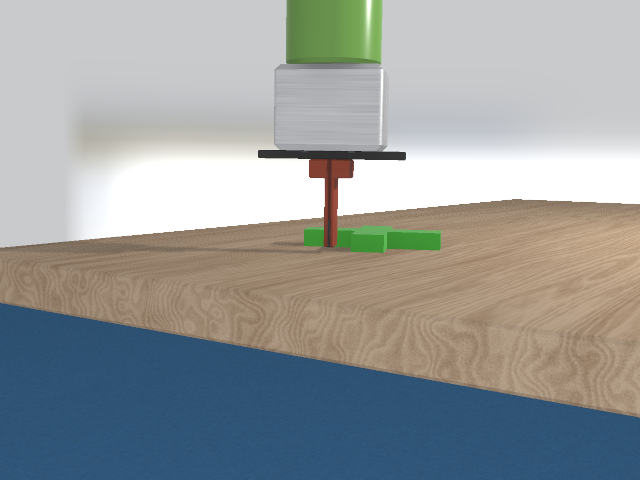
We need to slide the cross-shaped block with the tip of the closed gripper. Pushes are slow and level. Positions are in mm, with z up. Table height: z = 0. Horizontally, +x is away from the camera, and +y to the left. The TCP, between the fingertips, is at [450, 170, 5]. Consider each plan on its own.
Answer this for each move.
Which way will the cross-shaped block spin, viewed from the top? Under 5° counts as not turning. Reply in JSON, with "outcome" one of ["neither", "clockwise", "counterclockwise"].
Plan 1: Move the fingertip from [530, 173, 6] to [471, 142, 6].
{"outcome": "counterclockwise"}
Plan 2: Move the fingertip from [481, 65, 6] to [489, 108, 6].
{"outcome": "neither"}
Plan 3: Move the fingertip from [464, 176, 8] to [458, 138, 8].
{"outcome": "counterclockwise"}
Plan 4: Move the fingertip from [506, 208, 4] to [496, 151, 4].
{"outcome": "neither"}
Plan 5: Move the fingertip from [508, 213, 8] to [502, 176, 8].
{"outcome": "neither"}
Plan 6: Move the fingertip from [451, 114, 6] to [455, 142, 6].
{"outcome": "clockwise"}
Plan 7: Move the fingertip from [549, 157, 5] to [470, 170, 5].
{"outcome": "counterclockwise"}
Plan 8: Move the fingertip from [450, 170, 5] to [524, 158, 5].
{"outcome": "clockwise"}
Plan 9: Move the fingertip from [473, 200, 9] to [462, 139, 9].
{"outcome": "counterclockwise"}
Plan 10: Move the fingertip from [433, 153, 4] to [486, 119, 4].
{"outcome": "counterclockwise"}
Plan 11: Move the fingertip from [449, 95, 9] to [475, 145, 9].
{"outcome": "clockwise"}
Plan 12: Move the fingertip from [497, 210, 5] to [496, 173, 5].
{"outcome": "neither"}
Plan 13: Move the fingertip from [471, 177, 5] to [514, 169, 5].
{"outcome": "clockwise"}
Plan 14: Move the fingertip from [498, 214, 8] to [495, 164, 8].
{"outcome": "neither"}
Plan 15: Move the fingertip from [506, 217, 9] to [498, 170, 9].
{"outcome": "neither"}
